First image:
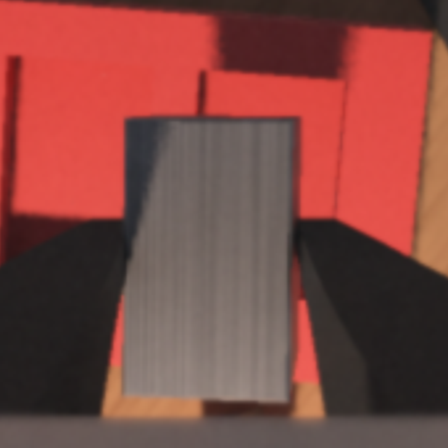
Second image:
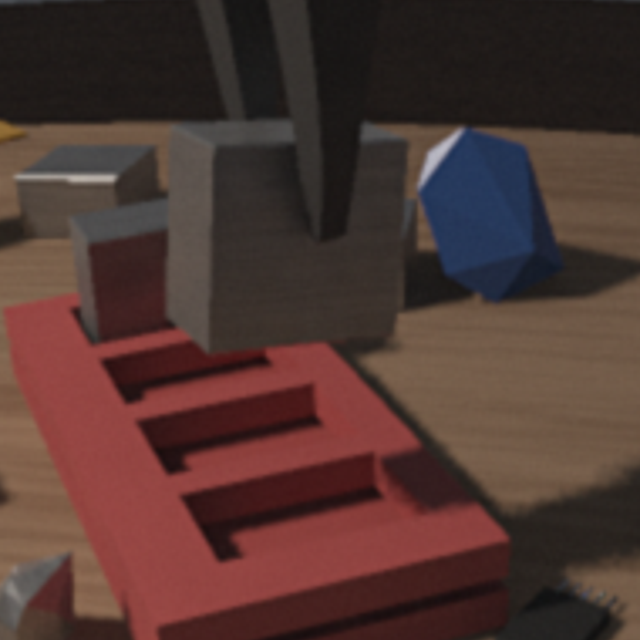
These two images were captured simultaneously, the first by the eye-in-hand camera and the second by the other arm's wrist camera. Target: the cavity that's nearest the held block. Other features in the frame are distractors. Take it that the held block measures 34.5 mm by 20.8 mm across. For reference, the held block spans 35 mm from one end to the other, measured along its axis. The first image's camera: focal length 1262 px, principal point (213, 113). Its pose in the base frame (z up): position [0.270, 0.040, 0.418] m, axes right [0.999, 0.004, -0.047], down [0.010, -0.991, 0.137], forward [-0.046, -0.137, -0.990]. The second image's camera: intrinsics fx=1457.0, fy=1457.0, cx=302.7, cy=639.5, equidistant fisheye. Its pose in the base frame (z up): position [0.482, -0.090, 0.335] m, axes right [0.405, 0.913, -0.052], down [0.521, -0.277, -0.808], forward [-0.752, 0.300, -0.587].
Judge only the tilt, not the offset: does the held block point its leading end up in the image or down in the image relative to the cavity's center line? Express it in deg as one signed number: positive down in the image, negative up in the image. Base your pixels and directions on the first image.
7

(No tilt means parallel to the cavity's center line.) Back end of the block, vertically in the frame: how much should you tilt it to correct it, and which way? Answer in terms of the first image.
7°, down

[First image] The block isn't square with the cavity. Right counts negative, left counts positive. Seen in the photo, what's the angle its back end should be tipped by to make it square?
-3°

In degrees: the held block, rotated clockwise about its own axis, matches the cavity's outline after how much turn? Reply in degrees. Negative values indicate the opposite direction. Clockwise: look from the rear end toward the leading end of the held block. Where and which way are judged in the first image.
4

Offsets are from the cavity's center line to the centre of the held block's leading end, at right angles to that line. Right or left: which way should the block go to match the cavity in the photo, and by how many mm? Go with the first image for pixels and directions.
Right, 4.8 mm

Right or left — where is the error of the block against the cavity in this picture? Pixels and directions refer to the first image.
Left

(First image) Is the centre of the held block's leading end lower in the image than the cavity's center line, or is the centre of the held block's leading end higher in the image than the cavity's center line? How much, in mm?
0.0 mm
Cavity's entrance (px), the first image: (264, 187)
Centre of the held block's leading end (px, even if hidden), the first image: (230, 230)
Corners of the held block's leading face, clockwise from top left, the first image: (166, 117), (298, 119), (295, 343), (164, 340)
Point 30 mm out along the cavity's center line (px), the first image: (262, 225)
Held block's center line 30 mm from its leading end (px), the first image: (210, 254)
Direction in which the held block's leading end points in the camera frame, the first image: [0.10, -0.01, 1.00]
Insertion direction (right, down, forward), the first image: [0.05, -0.14, 0.99]
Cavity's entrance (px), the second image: (301, 503)
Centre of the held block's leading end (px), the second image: (280, 327)
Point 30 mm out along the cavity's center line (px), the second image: (292, 355)
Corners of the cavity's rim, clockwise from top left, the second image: (178, 494), (374, 451), (429, 514), (218, 563)
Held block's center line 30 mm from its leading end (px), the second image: (287, 160)
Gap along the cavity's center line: 33.4 mm
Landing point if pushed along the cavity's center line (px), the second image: (290, 492)
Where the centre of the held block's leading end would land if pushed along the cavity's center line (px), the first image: (237, 187)
